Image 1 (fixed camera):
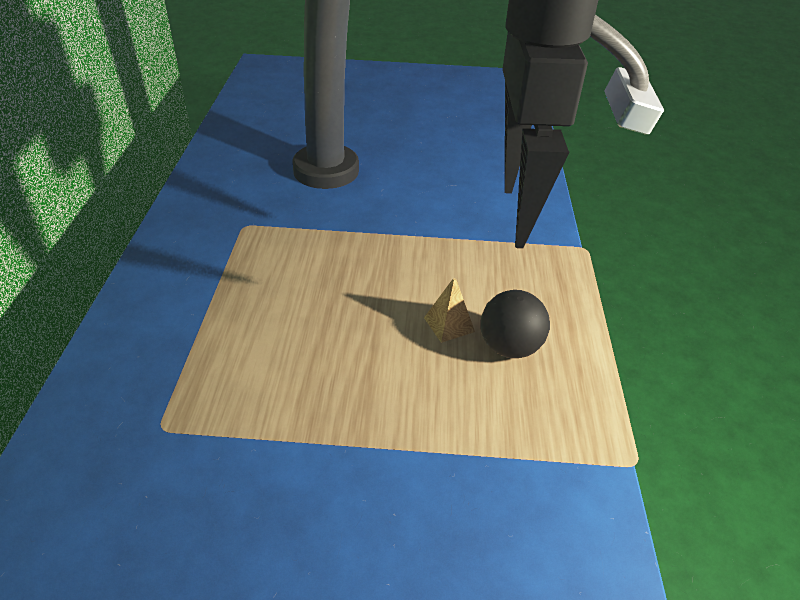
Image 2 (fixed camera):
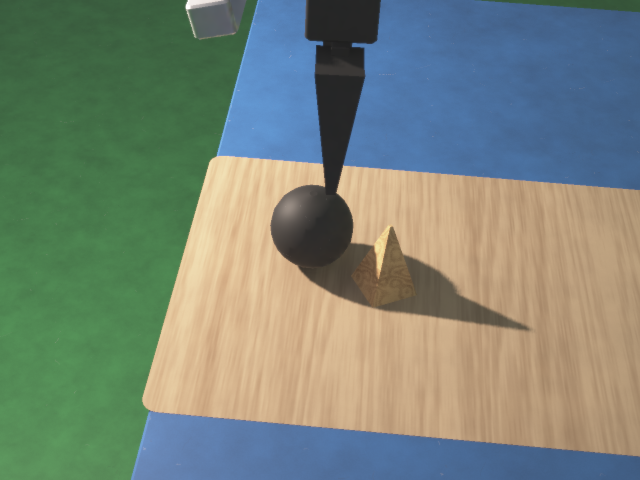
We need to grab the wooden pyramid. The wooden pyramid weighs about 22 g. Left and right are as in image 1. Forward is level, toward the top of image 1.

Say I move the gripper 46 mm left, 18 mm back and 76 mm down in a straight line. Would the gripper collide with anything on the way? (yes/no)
no
